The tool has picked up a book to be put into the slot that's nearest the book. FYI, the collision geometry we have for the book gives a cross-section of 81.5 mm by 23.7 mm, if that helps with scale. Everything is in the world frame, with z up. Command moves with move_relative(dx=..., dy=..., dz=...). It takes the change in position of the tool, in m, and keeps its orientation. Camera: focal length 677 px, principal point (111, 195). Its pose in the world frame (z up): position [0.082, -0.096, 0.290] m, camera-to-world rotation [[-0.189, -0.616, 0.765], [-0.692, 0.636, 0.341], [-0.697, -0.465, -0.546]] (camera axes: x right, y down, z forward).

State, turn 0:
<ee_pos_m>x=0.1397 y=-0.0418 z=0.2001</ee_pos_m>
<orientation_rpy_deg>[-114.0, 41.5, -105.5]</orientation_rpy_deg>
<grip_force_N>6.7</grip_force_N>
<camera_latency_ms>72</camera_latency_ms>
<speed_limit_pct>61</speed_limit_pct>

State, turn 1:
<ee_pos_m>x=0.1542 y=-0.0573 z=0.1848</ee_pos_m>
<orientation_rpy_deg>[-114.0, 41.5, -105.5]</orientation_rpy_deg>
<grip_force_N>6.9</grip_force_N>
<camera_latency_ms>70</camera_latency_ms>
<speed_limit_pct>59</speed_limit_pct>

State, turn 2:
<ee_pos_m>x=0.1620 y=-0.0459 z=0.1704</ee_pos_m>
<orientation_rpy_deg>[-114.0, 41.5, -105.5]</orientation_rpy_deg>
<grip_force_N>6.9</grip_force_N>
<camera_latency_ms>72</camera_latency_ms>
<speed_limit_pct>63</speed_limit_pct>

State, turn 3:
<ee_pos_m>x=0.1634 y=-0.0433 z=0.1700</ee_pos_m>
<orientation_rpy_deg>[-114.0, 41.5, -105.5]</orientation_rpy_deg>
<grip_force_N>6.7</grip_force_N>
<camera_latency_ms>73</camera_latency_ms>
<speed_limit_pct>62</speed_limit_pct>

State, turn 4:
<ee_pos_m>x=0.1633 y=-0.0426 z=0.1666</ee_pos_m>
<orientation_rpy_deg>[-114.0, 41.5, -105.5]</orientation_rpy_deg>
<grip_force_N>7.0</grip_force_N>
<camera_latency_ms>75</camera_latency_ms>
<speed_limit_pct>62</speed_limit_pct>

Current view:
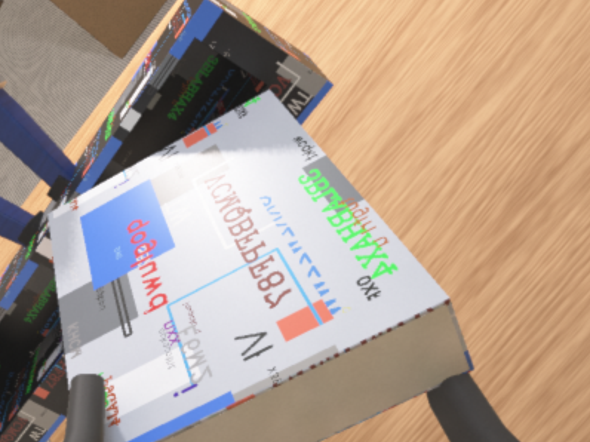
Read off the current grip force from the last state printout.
7.0 N

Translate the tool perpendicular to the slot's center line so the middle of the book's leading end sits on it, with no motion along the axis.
move_relative(dx=0.0013, dy=0.0030, dz=0.0037)

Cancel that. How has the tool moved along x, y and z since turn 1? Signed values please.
x=0.0091 y=0.0147 z=-0.0182
